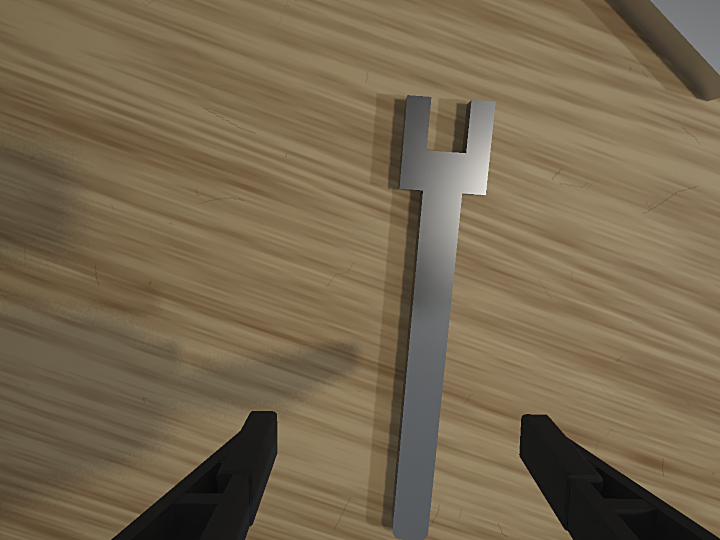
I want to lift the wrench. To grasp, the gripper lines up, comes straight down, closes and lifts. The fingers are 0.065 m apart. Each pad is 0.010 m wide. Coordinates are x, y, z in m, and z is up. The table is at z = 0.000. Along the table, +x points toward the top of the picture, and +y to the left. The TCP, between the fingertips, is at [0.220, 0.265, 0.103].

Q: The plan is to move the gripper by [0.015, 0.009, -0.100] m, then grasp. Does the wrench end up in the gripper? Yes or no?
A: No

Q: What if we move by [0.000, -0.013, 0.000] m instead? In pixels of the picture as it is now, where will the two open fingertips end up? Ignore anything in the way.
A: [324, 433] and [566, 435]

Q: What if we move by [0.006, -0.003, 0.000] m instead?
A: [286, 413] and [530, 416]

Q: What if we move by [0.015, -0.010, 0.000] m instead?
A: [314, 378] and [560, 381]

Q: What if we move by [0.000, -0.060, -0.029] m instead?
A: [477, 392] and [677, 395]
